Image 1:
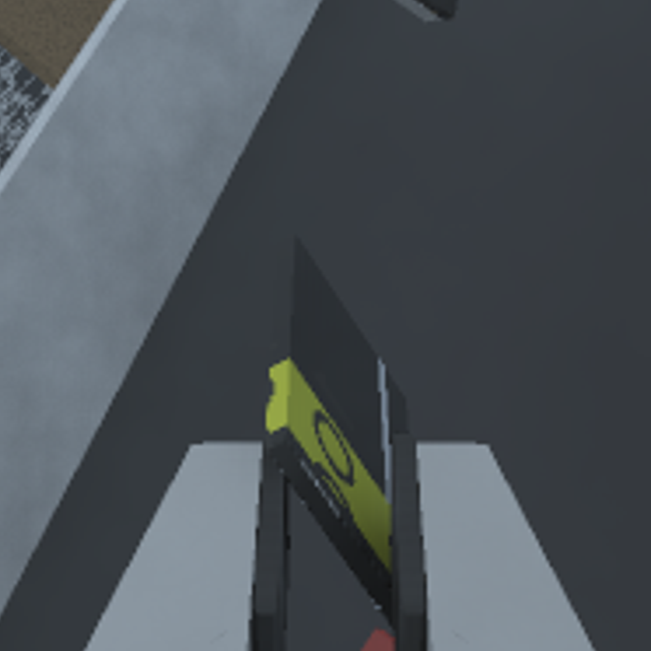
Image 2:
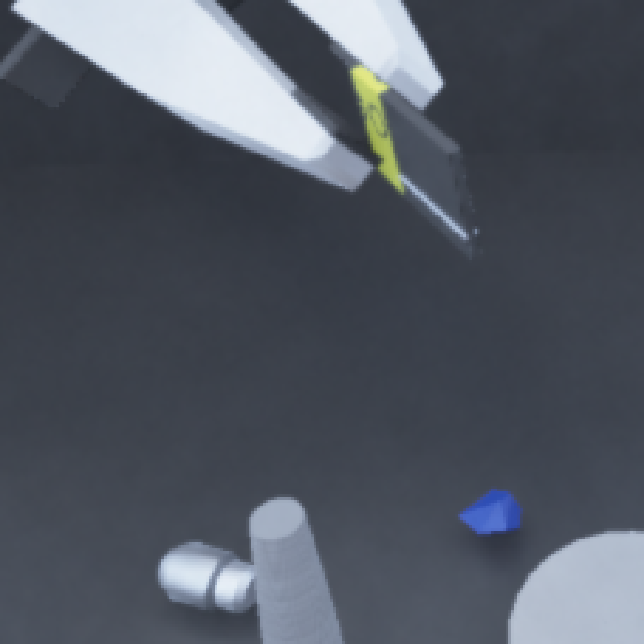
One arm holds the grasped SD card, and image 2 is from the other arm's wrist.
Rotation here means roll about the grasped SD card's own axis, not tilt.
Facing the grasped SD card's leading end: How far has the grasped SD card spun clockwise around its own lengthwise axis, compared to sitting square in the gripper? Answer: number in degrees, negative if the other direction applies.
30
